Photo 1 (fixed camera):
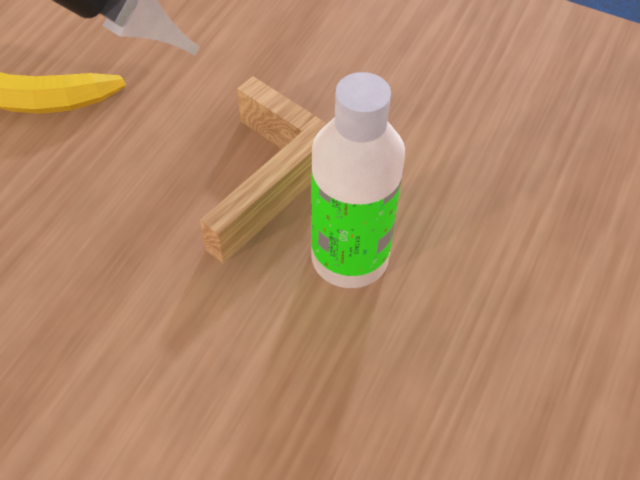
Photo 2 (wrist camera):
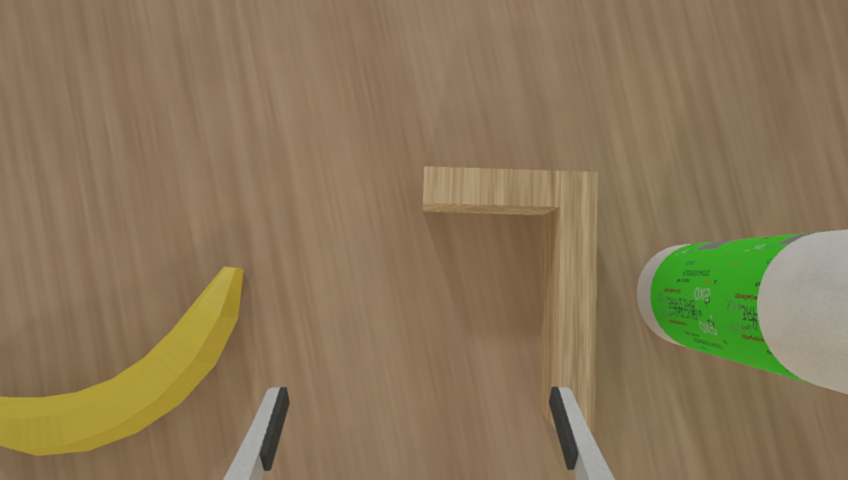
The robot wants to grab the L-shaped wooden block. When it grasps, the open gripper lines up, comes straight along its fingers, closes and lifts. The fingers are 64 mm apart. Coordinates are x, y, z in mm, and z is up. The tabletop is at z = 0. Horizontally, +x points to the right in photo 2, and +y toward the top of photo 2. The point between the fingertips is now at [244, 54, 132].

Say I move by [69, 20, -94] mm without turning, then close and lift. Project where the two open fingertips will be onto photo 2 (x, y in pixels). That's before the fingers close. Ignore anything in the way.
[503, 292] and [648, 292]

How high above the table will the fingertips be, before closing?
37 mm

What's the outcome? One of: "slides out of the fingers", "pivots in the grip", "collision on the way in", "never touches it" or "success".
never touches it

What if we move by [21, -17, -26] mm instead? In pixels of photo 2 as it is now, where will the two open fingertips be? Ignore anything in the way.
[381, 431] and [597, 431]

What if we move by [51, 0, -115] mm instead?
[459, 332] and [593, 332]
